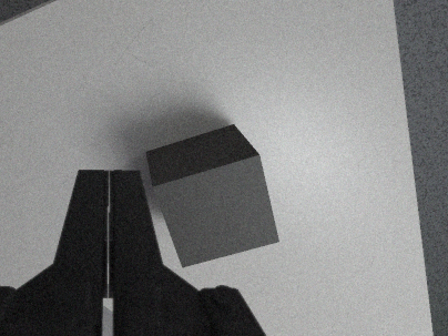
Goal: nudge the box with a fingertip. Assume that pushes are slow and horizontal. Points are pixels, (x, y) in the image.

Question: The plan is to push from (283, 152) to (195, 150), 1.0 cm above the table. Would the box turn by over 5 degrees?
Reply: Yes.
